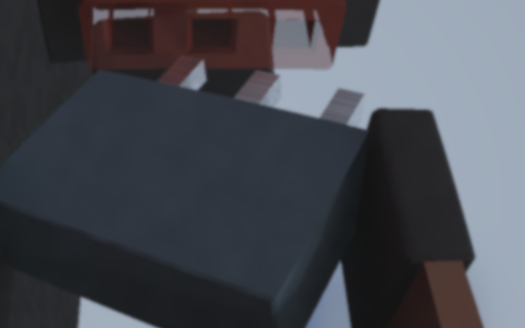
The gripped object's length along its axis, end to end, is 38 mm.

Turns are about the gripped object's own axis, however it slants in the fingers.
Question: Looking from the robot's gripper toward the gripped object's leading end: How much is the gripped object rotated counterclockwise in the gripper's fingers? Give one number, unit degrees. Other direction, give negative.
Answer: 9
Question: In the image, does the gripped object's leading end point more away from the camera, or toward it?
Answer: Away
